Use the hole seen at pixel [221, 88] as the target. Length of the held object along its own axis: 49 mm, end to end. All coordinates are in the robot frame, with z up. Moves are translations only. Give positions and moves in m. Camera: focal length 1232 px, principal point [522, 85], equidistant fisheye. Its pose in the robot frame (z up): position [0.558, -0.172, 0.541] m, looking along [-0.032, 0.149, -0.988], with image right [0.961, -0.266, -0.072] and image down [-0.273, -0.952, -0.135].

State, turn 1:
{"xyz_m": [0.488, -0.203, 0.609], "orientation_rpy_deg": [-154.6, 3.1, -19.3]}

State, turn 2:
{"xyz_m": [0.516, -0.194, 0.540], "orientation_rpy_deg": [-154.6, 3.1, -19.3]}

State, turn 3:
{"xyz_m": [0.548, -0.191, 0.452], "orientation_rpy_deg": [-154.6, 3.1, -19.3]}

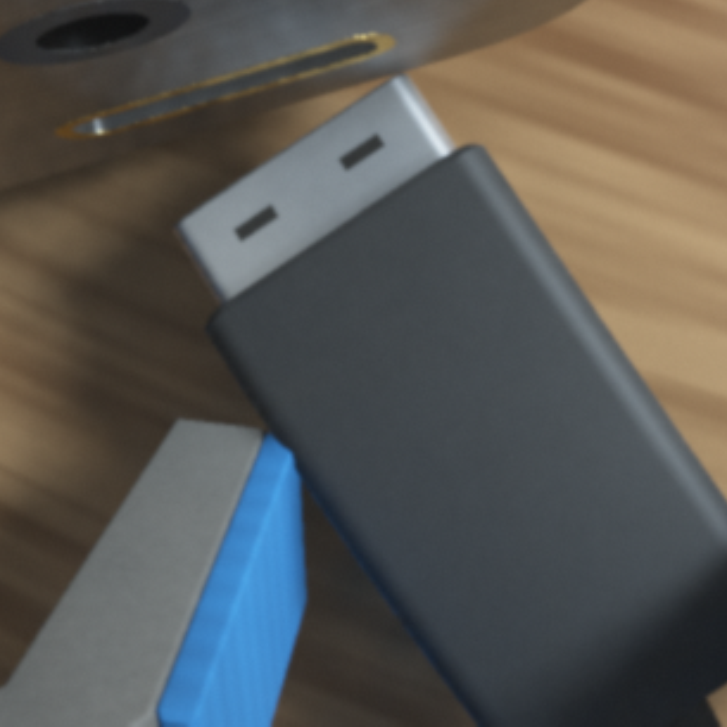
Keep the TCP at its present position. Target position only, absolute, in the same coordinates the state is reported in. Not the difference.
[0.548, -0.191, 0.452]
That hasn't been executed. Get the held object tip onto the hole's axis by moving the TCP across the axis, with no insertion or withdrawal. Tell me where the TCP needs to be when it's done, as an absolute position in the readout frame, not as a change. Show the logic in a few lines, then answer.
Now at [0.548, -0.191, 0.452]
Move by [-0.001, 0.000, 0.012]
x: 0.548 - 0.001 = 0.547
y: -0.191 + 0.000 = -0.191
z: 0.452 + 0.012 = 0.464
Answer: [0.547, -0.191, 0.464]
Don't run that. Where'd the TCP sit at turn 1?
[0.488, -0.203, 0.609]
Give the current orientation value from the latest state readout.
[-154.6, 3.1, -19.3]
